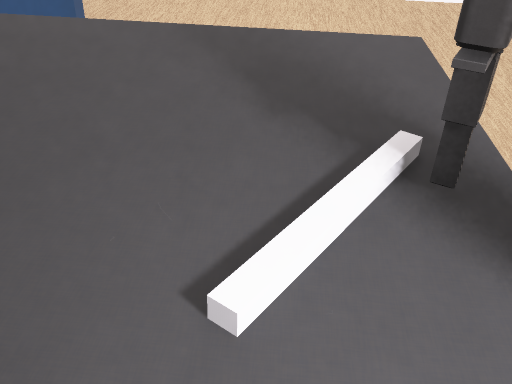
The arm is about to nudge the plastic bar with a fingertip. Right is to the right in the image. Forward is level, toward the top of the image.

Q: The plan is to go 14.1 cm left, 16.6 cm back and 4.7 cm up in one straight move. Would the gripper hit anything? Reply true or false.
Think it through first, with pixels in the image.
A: Path of the gripper's tip: [442, 183] to [279, 282]
Height above the table: 1.1 cm to 5.8 cm
Nothing is in the way.
Answer: false
